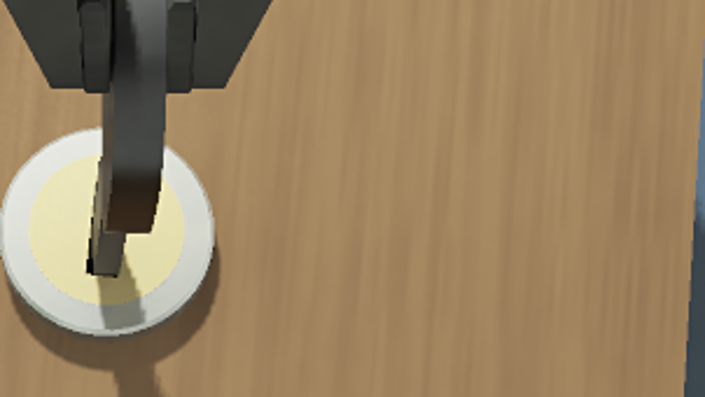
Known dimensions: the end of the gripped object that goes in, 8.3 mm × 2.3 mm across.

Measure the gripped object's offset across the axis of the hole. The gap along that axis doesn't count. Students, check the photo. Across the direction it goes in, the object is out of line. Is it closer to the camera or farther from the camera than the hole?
Closer
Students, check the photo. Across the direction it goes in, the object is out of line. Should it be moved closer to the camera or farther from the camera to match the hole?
Farther
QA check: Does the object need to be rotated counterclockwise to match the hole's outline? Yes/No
No
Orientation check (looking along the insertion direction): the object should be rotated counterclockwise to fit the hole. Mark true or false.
False
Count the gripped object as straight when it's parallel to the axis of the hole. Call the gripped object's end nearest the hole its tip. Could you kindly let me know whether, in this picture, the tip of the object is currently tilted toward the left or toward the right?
The tip is tilted toward the left.
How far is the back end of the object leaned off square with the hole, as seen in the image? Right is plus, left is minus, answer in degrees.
2°
